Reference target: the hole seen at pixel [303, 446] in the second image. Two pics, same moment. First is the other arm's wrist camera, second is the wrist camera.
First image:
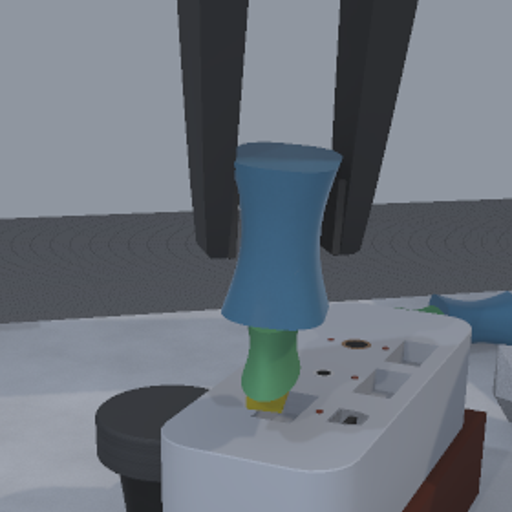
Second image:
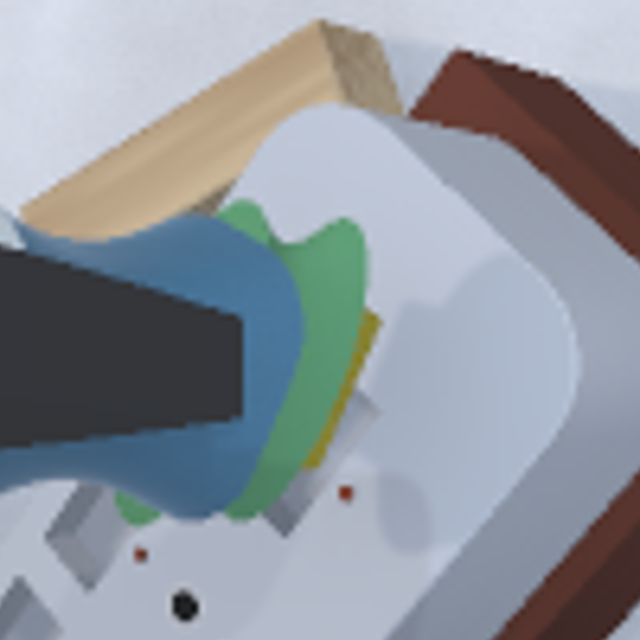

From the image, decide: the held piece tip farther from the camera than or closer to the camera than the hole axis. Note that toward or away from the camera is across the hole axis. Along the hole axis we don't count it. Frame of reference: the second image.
Closer

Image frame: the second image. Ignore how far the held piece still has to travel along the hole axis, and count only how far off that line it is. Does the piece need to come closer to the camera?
No.

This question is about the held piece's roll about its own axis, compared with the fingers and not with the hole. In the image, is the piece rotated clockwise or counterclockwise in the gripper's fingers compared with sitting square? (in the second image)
clockwise

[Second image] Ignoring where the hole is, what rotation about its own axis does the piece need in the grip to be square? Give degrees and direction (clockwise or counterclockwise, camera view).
28° counterclockwise

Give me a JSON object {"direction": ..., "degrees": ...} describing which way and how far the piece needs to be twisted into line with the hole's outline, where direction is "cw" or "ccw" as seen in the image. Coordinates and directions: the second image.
{"direction": "cw", "degrees": 15}

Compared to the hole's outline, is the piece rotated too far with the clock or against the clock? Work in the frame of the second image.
against

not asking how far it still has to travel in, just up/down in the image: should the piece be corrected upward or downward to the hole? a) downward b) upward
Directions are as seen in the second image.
a

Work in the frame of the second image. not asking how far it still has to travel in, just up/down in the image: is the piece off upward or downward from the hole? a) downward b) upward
b

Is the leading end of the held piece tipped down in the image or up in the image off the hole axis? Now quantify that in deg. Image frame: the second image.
Down, 3°
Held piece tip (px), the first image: [269, 396]
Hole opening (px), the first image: [286, 406]
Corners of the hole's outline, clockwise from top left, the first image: [250, 416], [282, 389], [319, 396], [289, 423]
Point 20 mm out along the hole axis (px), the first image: [287, 334]
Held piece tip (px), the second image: [323, 377]
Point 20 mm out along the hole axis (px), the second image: [201, 452]
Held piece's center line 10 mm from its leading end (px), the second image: [269, 373]
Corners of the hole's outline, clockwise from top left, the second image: [322, 349], [381, 412], [284, 540], [229, 478]
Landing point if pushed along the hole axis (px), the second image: [354, 377]
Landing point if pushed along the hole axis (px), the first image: [269, 420]
